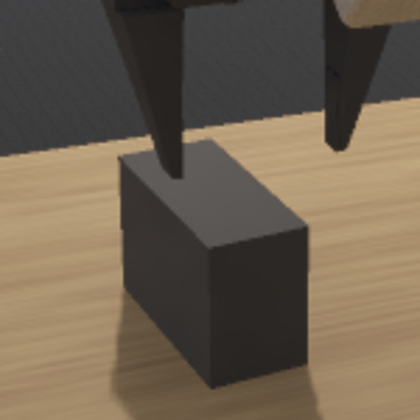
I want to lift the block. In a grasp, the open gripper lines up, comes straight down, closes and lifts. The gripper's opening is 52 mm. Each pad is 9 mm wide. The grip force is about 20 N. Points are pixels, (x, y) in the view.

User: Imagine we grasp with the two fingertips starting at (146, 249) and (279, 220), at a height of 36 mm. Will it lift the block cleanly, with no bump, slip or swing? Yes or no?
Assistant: Yes
